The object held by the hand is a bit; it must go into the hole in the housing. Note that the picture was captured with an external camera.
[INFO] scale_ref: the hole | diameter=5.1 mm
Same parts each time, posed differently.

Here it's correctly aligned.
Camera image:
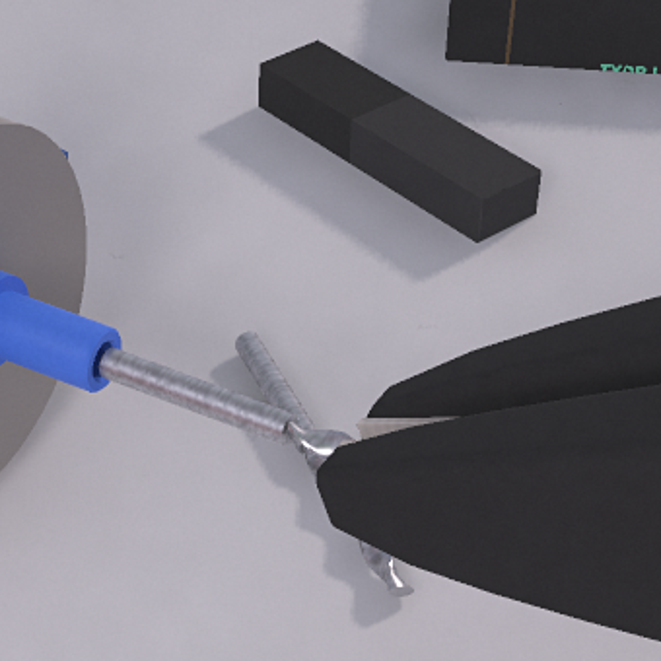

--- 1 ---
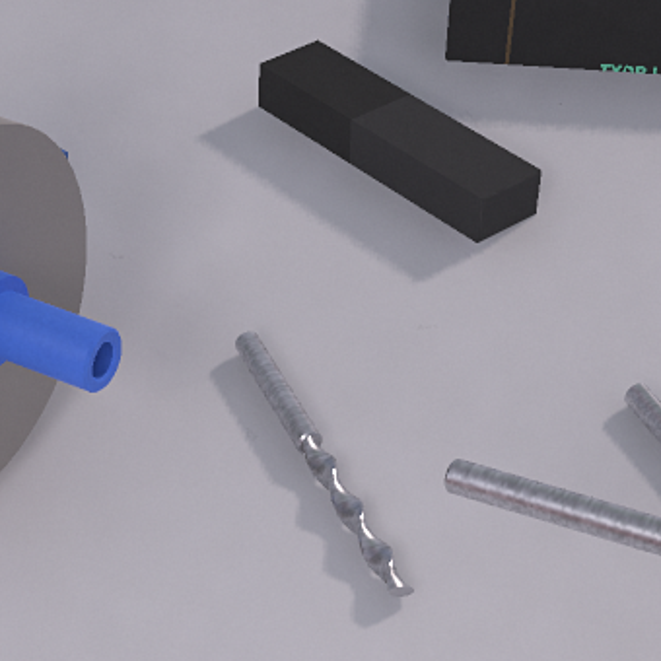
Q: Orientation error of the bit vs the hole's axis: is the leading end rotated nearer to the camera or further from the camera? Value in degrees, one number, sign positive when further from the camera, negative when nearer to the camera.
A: +2

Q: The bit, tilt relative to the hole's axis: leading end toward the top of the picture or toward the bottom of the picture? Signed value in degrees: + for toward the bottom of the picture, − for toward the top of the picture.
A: +4
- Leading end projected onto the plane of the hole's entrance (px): [87, 340]
